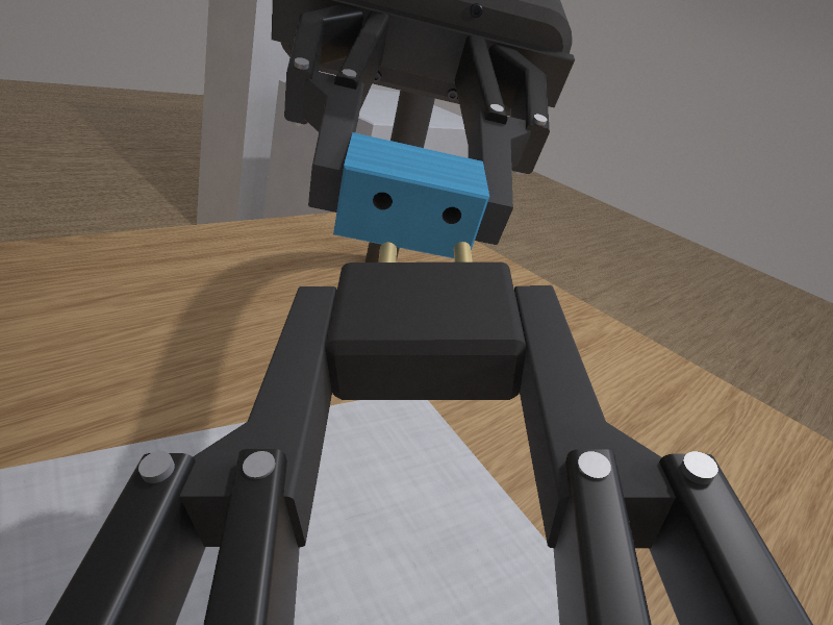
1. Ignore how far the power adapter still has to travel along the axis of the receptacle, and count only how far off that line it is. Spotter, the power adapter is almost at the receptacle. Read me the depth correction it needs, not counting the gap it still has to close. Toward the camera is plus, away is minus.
+5.4 mm
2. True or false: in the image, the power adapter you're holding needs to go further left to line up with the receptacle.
True
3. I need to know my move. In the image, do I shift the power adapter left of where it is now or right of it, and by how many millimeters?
Left of it, 2.1 mm
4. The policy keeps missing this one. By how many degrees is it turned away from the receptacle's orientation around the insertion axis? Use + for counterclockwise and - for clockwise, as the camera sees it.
13°
